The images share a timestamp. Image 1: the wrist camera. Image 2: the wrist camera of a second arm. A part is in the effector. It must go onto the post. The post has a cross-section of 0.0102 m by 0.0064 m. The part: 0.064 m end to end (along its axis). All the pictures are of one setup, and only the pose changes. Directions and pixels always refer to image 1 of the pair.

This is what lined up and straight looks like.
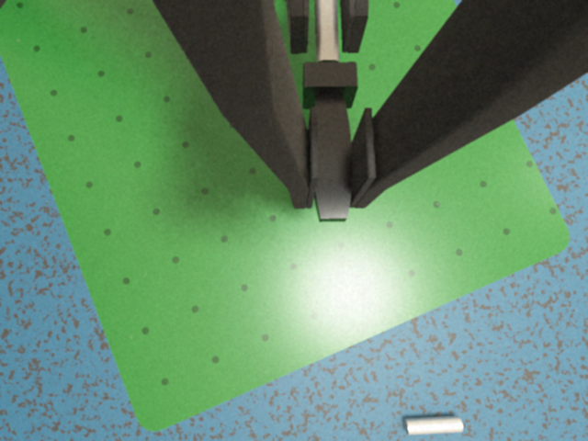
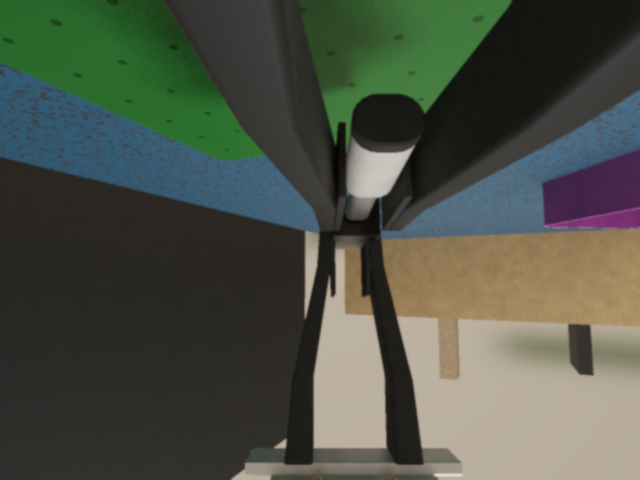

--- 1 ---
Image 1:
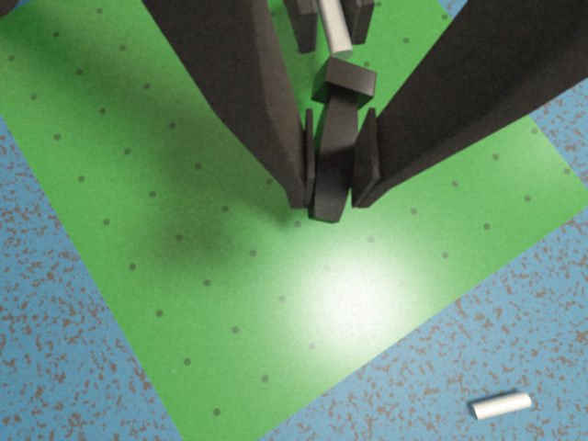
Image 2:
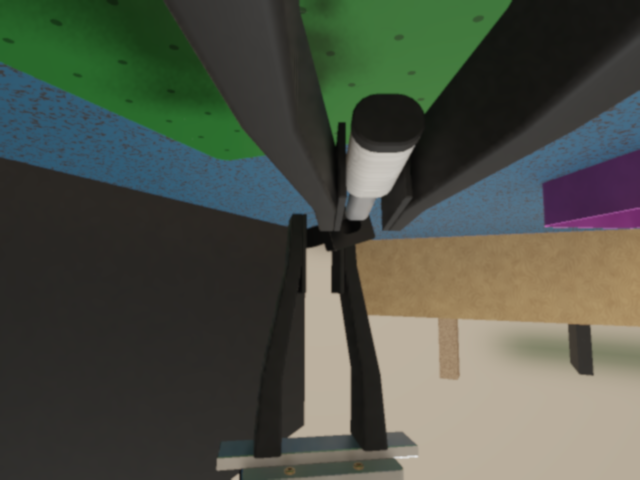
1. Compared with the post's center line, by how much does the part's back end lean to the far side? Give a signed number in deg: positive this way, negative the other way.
0
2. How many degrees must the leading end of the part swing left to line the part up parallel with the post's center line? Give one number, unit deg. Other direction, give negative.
20
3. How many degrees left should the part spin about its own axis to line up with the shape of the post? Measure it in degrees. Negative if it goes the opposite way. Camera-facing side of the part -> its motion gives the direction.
18
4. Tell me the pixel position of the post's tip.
[342, 55]
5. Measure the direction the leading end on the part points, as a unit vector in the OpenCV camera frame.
[0.16, -0.97, 0.16]

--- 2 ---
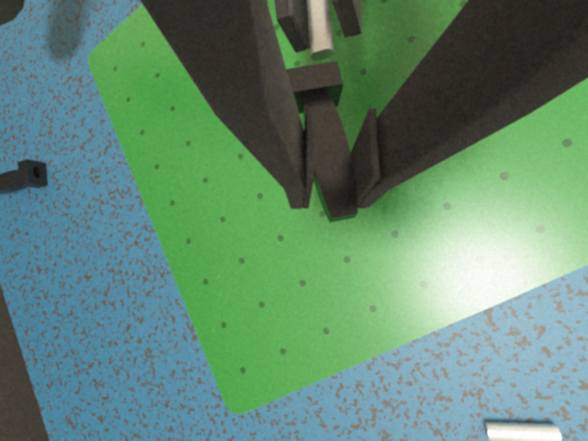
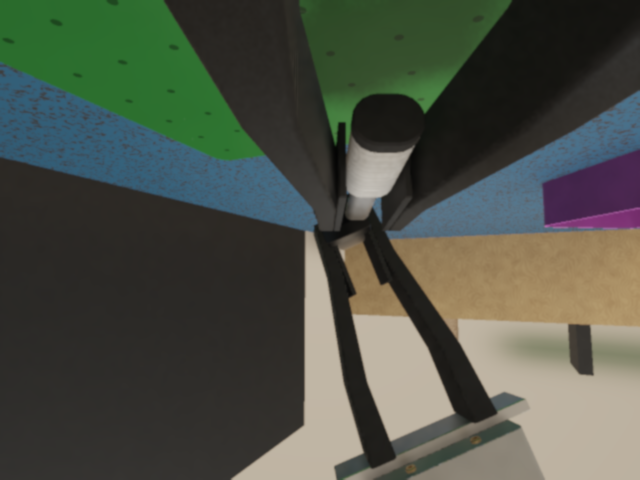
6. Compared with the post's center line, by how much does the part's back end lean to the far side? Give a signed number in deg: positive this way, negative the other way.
-1
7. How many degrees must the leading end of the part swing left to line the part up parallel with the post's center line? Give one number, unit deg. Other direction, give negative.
-8
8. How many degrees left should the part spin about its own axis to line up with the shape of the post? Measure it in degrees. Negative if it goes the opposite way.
22
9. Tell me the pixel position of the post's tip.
[322, 54]
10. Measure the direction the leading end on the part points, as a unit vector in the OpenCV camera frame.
[-0.19, -0.96, 0.22]

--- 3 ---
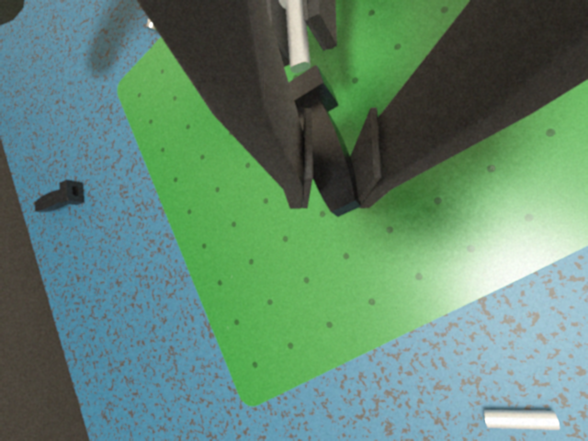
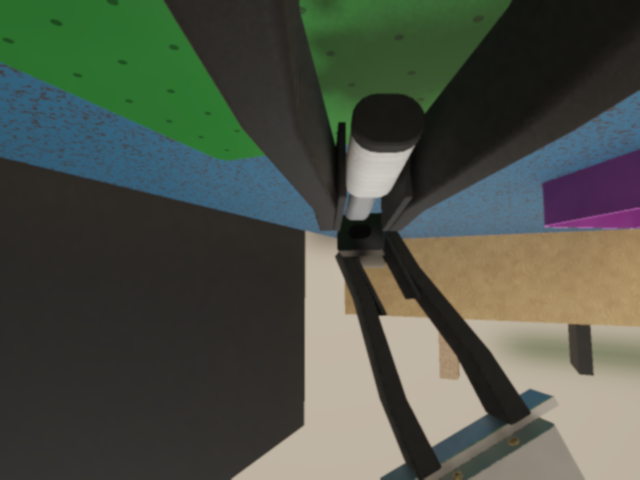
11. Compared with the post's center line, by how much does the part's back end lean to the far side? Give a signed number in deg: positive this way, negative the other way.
-10
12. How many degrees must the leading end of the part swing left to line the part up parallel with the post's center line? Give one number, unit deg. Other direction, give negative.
-11
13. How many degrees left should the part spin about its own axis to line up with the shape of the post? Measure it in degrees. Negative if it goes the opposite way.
-1
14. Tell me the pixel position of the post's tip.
[300, 67]
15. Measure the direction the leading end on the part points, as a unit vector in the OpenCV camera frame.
[-0.24, -0.88, 0.41]

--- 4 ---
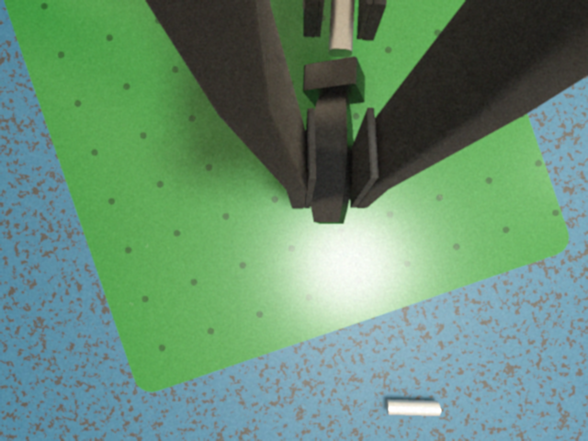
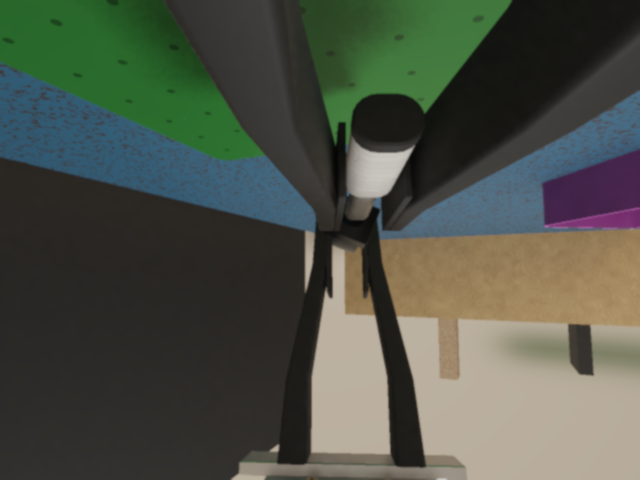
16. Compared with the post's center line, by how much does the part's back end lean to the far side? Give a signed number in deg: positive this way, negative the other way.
0
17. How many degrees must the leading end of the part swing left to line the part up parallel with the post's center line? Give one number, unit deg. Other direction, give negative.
-1
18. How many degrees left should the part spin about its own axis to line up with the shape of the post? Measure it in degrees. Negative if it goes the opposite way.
-23
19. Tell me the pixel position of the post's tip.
[340, 52]
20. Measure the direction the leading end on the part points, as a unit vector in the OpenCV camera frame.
[0.05, -0.99, 0.10]
